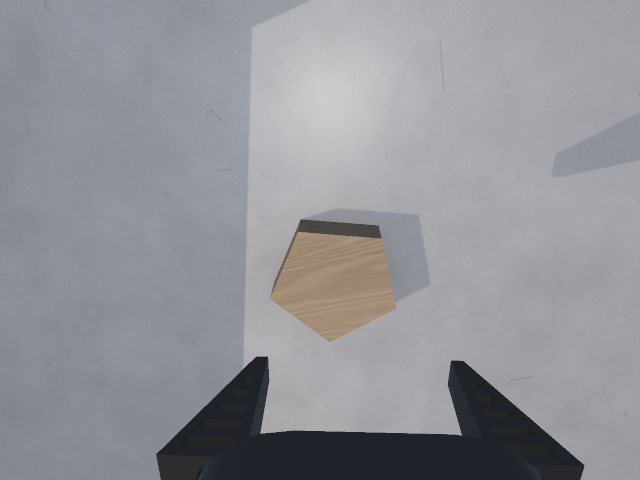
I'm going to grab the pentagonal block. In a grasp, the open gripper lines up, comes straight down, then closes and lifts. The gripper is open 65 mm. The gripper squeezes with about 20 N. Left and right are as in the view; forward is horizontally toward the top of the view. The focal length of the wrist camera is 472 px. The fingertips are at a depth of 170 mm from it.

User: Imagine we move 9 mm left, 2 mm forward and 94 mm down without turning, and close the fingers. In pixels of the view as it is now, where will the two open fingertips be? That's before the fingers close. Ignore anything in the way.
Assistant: [275, 253] and [395, 254]

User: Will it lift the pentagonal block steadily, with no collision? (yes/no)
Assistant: no
